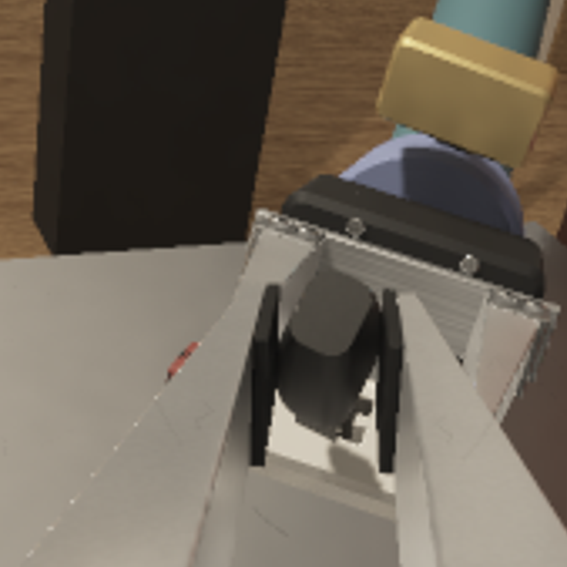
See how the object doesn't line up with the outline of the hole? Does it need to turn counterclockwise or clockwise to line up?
counterclockwise

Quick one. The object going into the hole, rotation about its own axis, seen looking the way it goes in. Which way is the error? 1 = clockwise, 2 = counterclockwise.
1

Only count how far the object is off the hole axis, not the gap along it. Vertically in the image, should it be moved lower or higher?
Higher

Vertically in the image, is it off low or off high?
Low

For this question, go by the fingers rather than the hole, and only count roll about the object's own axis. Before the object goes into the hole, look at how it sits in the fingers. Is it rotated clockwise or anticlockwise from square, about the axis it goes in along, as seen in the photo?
It's rotated clockwise from square.

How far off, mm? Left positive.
3.8 mm
